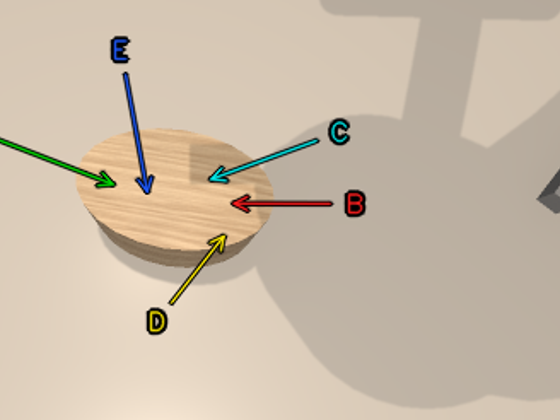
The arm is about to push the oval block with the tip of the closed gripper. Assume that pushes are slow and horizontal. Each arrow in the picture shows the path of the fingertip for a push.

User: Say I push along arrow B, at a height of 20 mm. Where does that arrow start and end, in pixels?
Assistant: From (330, 203) to (234, 203)

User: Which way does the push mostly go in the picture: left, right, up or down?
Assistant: left

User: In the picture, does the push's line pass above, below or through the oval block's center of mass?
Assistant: Through it

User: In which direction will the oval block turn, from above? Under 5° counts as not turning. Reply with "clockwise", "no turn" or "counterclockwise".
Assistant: no turn
